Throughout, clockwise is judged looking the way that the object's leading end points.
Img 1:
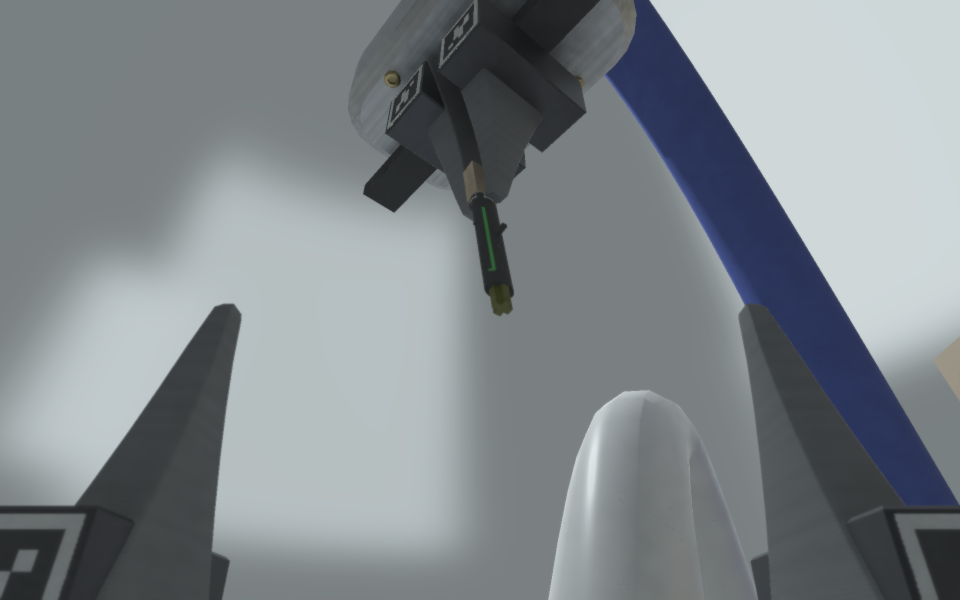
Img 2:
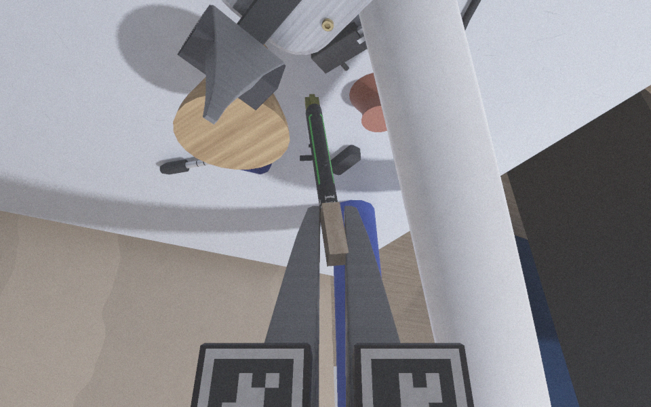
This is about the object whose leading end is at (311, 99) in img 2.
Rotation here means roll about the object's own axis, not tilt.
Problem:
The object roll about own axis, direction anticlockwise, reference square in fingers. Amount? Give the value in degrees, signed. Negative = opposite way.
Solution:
-6.1

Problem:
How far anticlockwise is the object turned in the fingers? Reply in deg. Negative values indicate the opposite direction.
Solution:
-6.1
